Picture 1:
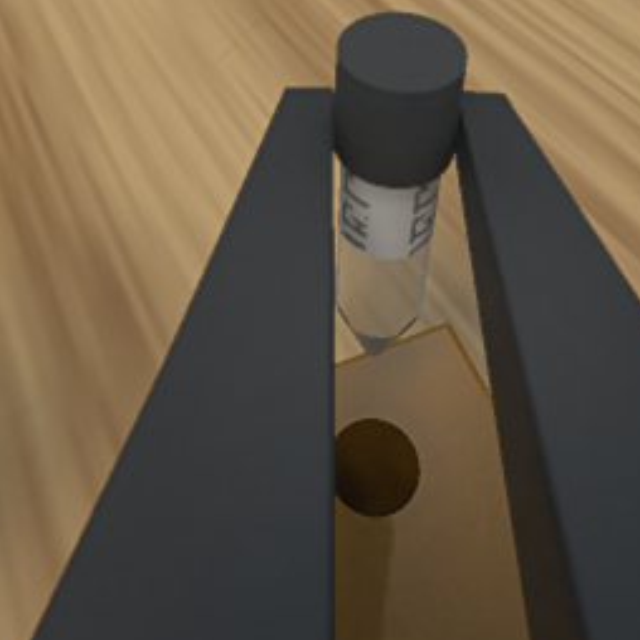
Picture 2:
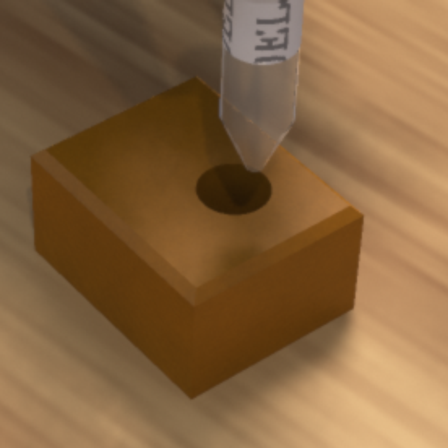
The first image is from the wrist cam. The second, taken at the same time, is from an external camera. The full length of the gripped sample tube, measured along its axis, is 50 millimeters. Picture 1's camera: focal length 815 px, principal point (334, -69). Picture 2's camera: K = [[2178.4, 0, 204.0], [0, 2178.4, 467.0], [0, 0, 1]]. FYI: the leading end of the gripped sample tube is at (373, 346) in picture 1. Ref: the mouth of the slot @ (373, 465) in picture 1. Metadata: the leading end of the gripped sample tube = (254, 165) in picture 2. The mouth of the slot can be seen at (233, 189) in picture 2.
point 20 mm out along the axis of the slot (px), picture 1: (383, 374)
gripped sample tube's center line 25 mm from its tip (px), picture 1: (386, 216)
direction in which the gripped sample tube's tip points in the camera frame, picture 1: [-0.04, 0.87, 0.49]
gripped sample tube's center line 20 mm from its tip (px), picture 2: (260, 64)
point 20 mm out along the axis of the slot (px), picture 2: (238, 93)
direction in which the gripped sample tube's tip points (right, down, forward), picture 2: [-0.03, 0.65, 0.76]
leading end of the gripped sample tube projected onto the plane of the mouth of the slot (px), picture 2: (251, 224)
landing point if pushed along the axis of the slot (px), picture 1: (368, 400)
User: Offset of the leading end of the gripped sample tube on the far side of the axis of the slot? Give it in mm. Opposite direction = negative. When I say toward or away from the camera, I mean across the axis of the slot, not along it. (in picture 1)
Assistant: 8.6
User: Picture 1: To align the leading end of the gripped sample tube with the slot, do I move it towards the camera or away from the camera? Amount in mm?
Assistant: 8.6 mm towards
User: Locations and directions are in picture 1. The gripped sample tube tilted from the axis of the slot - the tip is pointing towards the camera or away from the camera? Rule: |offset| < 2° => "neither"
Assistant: neither
